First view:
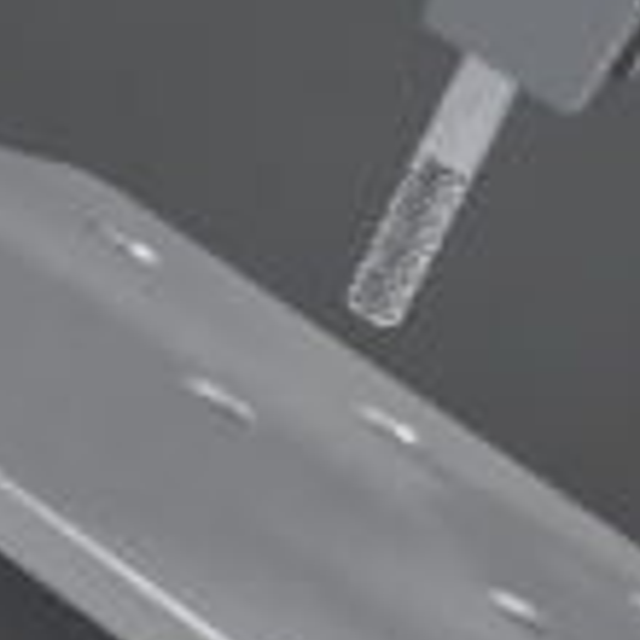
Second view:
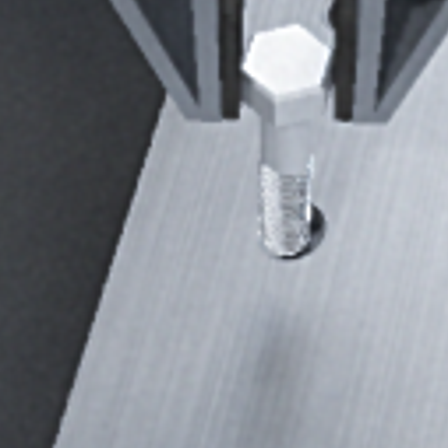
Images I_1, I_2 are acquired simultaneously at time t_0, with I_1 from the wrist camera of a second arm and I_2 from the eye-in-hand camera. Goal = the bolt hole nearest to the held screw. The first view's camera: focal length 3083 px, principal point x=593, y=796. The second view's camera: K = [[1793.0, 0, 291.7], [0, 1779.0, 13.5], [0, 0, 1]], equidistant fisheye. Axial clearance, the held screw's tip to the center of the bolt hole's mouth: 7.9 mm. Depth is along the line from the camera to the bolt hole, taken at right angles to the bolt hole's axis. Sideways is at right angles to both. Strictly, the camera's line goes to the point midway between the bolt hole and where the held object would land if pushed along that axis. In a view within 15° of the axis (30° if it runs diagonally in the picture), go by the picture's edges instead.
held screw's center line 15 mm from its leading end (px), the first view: x=449, y=156
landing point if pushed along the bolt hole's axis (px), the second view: x=304, y=273
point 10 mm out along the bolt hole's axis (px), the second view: x=265, y=182

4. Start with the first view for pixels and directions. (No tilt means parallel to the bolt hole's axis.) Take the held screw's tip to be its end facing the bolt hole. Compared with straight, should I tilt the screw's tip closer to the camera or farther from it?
Closer to the camera.
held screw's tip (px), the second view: x=284, y=236
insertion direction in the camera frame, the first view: [-0.50, 0.83, 0.25]
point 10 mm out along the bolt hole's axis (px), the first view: x=444, y=321
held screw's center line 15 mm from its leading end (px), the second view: x=285, y=153
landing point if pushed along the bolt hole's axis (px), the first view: x=326, y=391
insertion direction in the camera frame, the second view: [0.26, 0.60, 0.76]

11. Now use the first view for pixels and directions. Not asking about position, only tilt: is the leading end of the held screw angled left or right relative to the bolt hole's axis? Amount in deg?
2 degrees right

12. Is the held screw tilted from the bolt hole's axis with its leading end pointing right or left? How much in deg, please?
2 degrees right
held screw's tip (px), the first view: x=373, y=309
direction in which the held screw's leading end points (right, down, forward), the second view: [-0.01, 0.63, 0.78]
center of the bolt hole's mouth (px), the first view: x=386, y=424
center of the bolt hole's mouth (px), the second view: x=291, y=231

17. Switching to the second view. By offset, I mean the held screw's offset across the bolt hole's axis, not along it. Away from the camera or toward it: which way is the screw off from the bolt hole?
toward
